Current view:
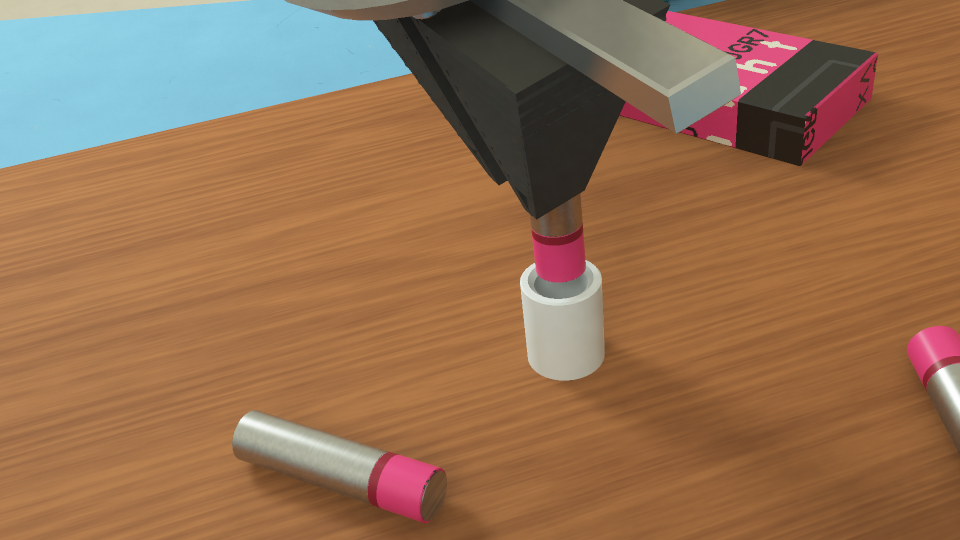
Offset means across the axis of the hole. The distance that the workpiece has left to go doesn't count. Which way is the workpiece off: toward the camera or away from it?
Away from the camera, 0.7 mm.
